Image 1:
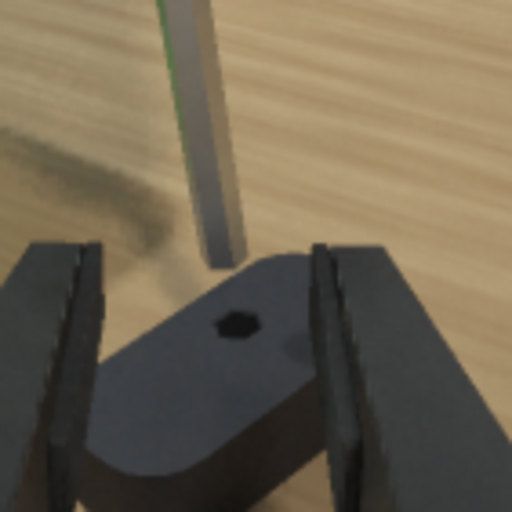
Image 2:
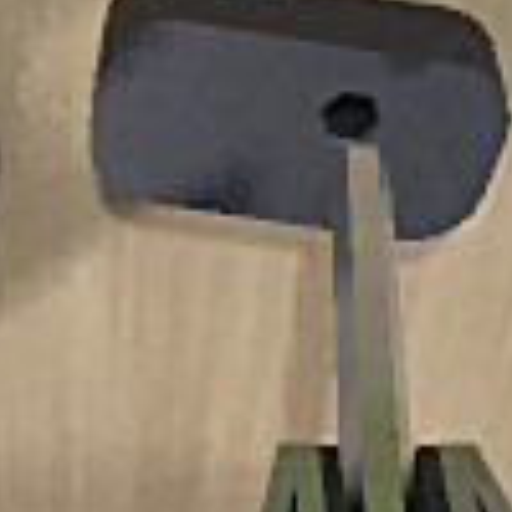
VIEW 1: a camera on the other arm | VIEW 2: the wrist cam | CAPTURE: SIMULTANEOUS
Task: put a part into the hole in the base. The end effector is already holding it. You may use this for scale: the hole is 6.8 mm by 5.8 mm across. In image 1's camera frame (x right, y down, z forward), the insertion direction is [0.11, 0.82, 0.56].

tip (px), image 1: (225, 259)
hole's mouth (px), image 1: (238, 323)
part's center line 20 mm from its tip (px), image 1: (204, 132)
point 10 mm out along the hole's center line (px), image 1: (230, 264)
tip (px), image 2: (358, 164)
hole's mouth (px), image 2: (350, 118)
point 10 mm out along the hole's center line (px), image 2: (356, 168)
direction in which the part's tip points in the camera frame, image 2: [0.09, -0.72, 0.69]
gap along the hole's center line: 10 mm
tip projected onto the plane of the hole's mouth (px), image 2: (352, 112)
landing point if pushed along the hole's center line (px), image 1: (233, 321)
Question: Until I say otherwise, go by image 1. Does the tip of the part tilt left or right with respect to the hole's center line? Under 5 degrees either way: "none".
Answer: none
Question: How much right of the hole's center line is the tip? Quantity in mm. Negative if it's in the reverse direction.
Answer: -1
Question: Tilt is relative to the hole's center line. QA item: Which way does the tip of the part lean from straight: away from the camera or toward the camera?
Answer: The tip leans 2° away from the camera.
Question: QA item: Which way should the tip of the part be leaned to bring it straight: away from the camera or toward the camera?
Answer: The tip should be leaned 2° toward the camera.
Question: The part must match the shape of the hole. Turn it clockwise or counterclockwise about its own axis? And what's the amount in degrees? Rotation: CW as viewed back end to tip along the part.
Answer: 9 degrees clockwise
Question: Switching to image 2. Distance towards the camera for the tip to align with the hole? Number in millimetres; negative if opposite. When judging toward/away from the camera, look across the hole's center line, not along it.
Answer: -1
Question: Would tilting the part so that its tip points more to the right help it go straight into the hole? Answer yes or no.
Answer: no
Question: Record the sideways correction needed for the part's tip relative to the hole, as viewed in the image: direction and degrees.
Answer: Left, 2°
